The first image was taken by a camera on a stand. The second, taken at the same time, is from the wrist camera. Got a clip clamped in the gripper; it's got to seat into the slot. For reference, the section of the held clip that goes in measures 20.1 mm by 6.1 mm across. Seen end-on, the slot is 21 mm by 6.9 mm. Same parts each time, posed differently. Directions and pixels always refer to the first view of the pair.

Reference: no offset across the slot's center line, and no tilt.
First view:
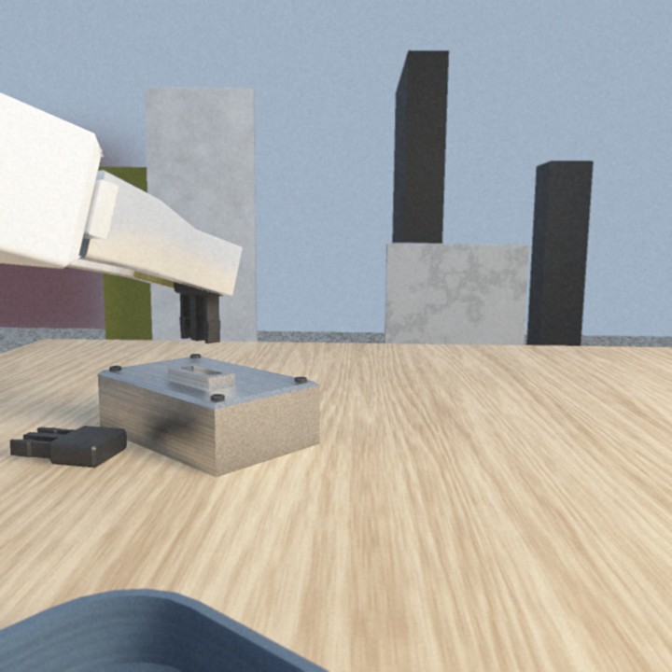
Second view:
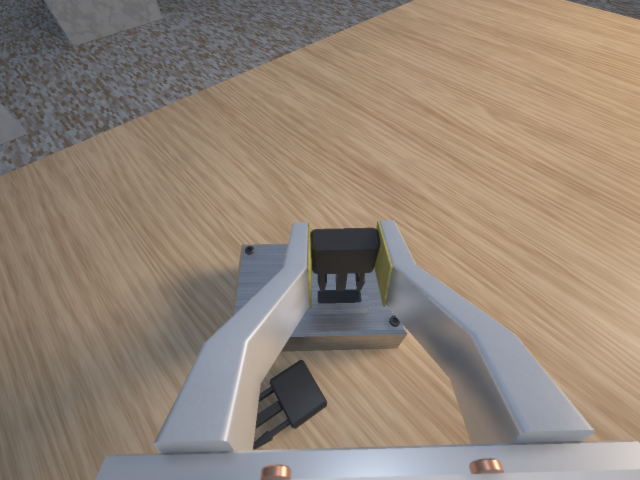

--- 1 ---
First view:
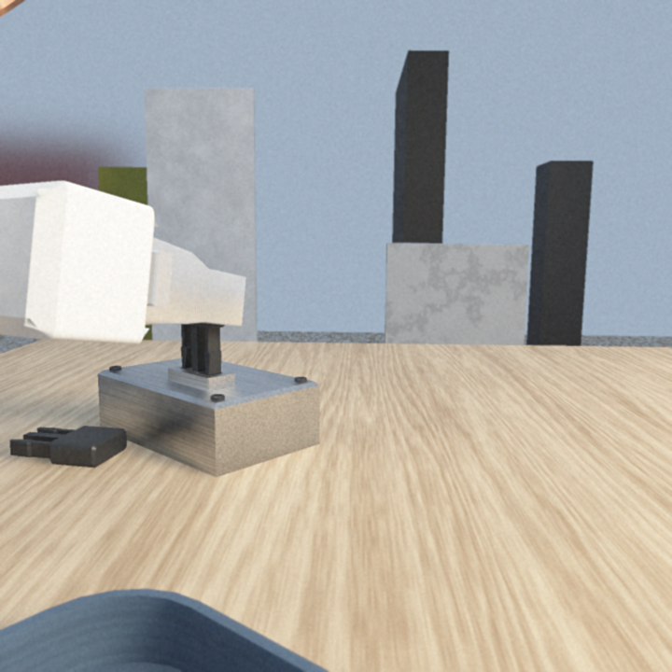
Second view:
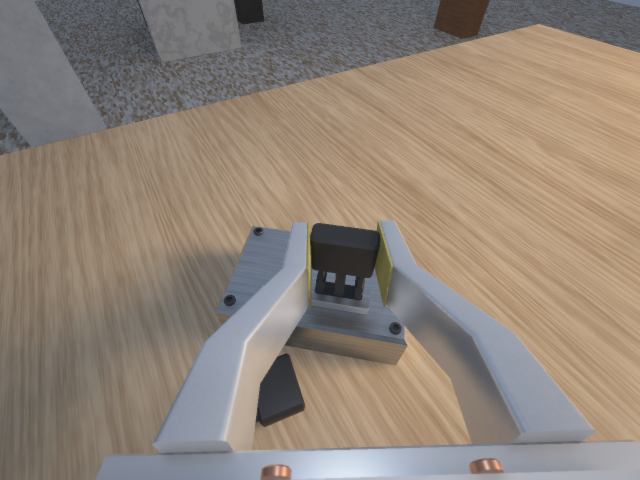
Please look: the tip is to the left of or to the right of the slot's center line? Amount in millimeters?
0 mm

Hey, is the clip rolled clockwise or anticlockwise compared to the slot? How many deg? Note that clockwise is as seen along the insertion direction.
0 degrees

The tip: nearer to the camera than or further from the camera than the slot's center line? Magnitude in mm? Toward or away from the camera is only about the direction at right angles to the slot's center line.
0 mm

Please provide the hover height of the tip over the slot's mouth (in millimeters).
0

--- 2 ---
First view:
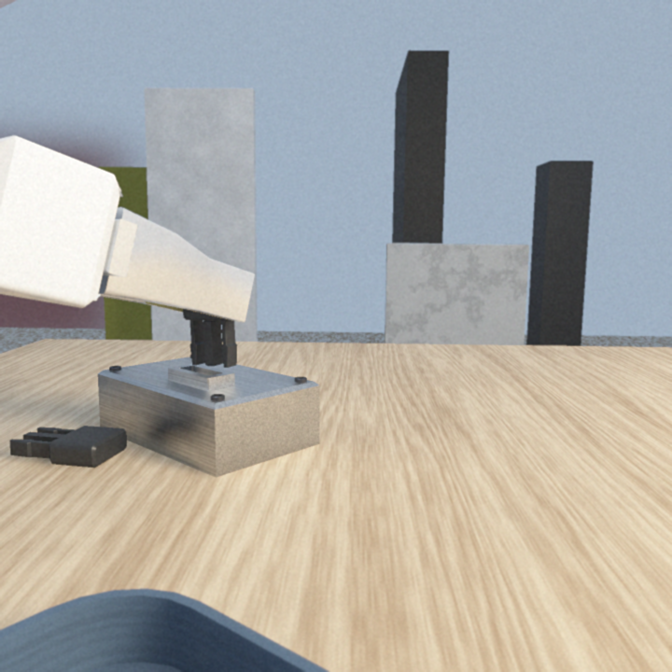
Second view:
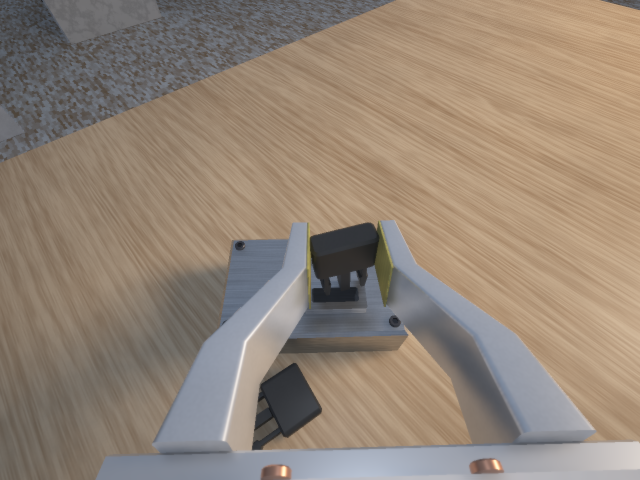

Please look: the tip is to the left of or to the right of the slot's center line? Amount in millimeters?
5 mm right

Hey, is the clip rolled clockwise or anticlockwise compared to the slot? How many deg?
13 degrees anticlockwise

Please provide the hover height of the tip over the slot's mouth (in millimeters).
2

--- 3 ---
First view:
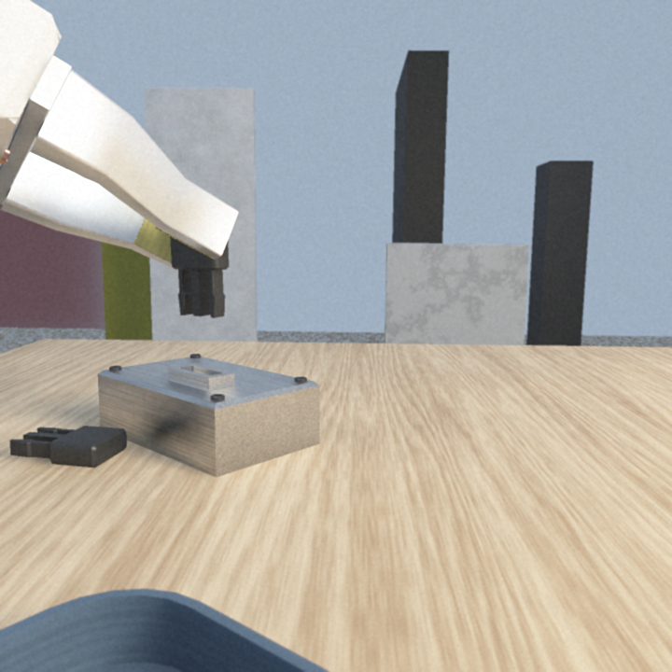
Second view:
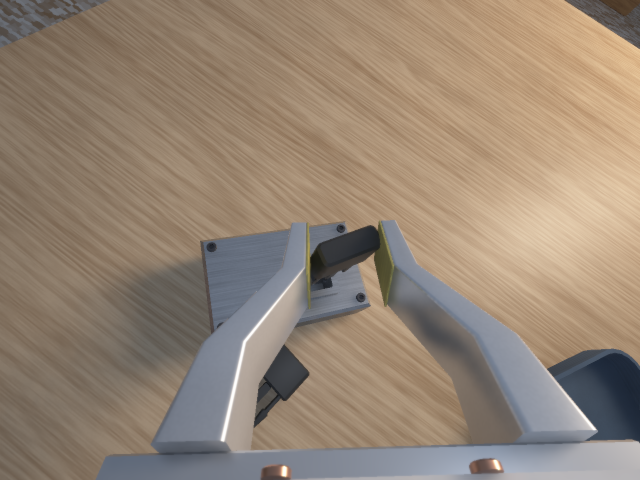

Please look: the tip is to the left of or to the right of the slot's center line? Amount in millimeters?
1 mm right

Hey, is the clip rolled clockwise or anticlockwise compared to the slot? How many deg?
11 degrees anticlockwise

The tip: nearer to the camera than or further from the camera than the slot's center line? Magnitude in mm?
2 mm nearer

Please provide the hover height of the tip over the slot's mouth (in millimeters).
22
